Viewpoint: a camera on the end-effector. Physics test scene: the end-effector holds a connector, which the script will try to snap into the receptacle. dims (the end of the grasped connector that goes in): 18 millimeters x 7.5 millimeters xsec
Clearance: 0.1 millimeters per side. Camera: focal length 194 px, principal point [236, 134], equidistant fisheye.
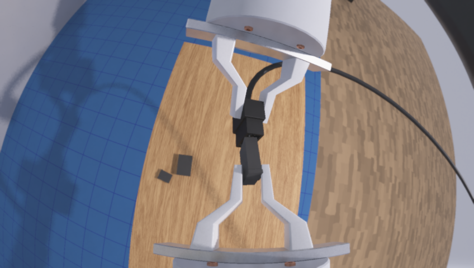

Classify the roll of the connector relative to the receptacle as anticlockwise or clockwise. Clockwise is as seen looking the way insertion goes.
anticlockwise
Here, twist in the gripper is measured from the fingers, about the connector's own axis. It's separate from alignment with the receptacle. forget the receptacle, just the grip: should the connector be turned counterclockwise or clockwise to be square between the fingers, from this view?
counterclockwise
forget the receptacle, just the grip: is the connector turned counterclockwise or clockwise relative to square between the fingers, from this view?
clockwise
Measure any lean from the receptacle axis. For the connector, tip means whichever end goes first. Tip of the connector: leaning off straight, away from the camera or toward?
Away
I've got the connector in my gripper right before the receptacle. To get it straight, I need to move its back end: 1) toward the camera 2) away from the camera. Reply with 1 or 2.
2
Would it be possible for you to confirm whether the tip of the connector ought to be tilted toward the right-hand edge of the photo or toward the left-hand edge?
It ought to be tilted toward the right-hand edge.
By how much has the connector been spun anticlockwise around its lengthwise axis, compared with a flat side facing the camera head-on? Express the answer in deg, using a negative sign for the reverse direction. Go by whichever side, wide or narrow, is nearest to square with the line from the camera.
-15
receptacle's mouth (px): [249, 141]
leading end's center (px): [247, 144]
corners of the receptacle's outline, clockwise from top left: [248, 134], [260, 135], [249, 147], [238, 146]
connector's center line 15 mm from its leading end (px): [250, 166]
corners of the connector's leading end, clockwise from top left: [244, 136], [256, 136], [250, 151], [239, 151]
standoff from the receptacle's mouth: 1.4 mm
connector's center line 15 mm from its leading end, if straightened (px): [248, 167]
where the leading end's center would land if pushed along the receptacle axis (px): [247, 142]
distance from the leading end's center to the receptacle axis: 2.0 mm
